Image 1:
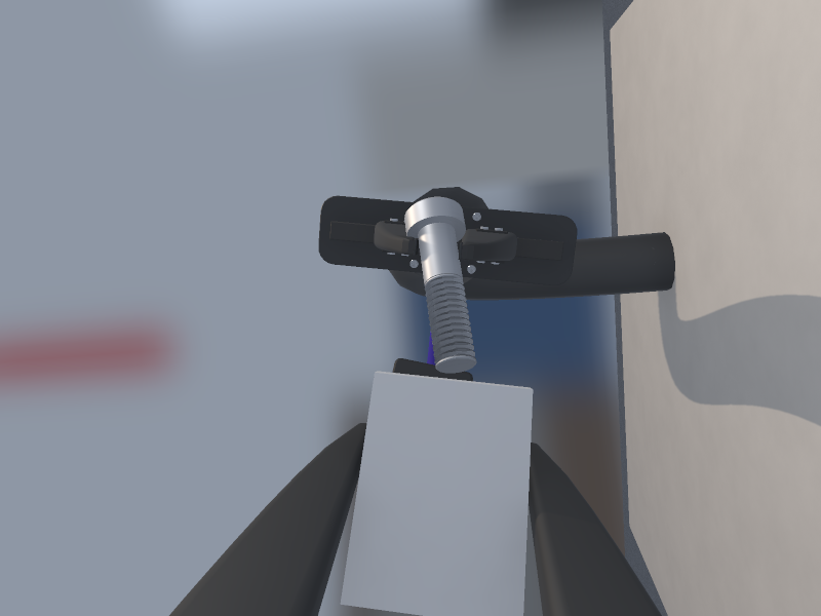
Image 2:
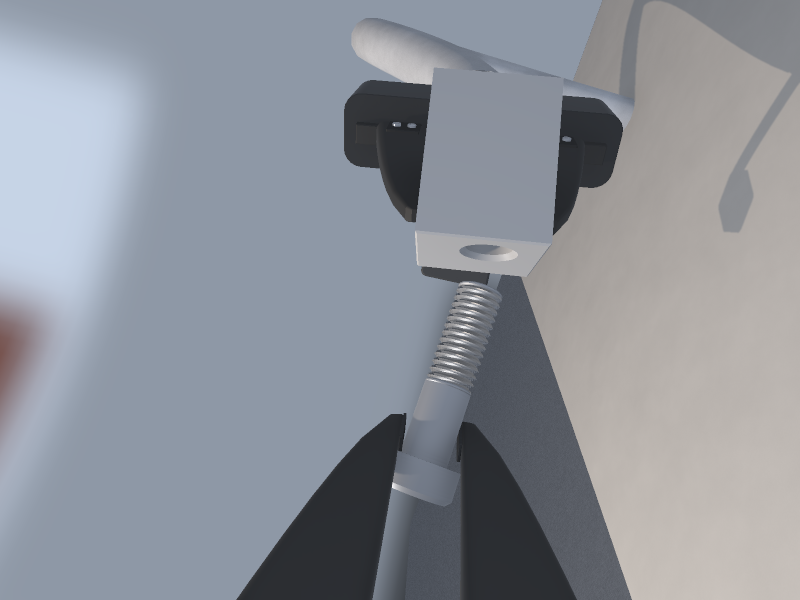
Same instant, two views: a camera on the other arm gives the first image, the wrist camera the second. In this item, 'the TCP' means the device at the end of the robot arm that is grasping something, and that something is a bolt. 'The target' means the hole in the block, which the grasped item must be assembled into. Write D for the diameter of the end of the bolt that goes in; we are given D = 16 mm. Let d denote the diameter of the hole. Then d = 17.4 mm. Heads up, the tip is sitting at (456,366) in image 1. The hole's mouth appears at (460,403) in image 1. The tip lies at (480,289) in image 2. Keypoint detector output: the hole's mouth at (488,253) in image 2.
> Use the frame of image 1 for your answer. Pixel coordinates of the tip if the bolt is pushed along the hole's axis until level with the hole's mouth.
(452,410)

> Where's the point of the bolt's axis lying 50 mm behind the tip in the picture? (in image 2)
(433,431)

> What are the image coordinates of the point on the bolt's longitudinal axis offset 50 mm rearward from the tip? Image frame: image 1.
(439,252)

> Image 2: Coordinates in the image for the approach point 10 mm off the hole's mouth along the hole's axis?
(485,279)

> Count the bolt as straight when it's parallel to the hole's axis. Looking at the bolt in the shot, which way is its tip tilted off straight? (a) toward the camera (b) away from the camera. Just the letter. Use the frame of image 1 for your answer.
a

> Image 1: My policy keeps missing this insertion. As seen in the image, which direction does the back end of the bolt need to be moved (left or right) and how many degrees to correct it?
Right, 13.1 degrees

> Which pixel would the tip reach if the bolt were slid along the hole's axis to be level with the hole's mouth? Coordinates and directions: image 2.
(485,242)

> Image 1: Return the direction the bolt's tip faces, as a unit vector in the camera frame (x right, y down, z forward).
[0.11, 0.89, -0.45]

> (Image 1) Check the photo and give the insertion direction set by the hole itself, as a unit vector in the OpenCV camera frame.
[-0.12, 0.92, -0.37]

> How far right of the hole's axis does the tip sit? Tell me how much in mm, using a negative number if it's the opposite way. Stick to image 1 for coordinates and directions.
-3

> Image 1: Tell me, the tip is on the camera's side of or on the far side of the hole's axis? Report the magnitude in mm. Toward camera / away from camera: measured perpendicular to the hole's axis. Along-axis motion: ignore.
far side, 13 mm

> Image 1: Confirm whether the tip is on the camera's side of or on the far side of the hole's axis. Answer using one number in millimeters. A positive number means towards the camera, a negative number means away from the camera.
-13

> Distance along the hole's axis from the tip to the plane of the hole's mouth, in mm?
17 mm

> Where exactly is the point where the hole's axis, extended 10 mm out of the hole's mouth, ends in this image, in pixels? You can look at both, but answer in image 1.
(463,375)

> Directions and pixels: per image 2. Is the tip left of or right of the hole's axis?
left
